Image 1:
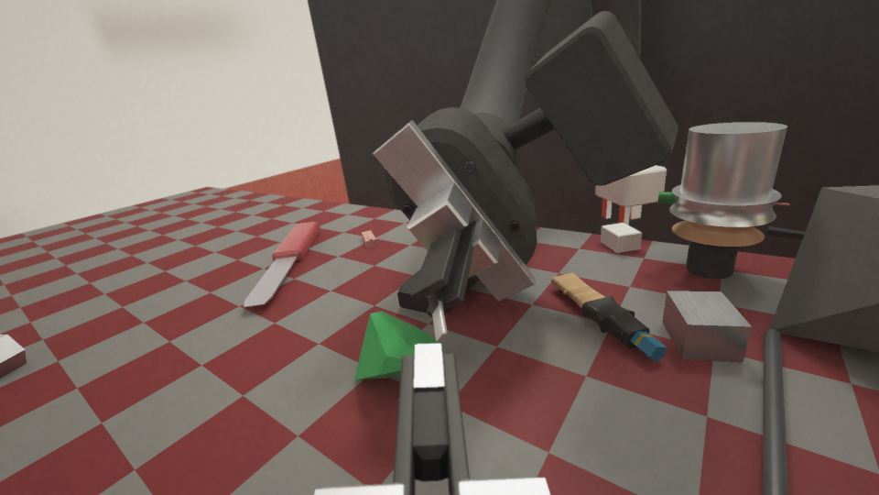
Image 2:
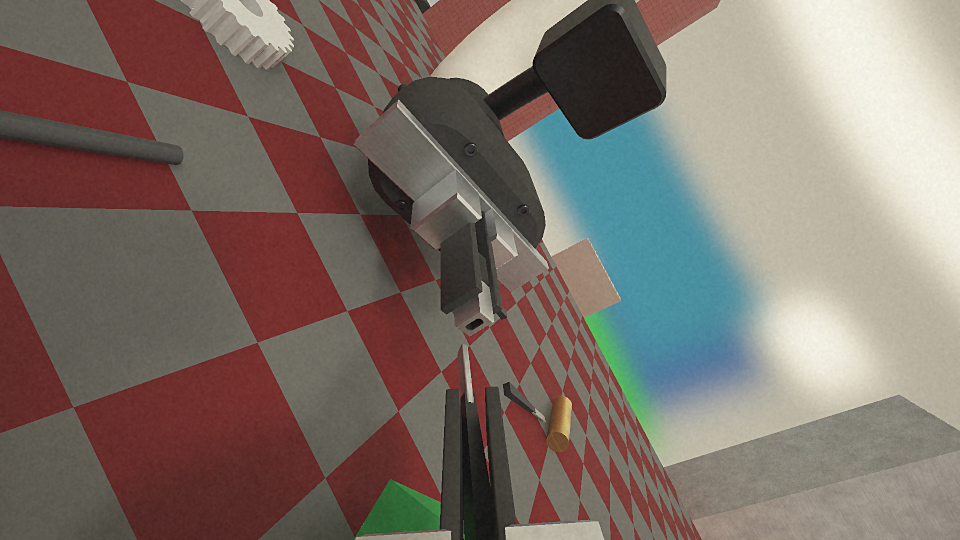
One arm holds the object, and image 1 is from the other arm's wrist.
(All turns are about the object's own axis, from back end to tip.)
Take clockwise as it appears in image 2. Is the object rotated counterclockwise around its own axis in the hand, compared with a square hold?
No
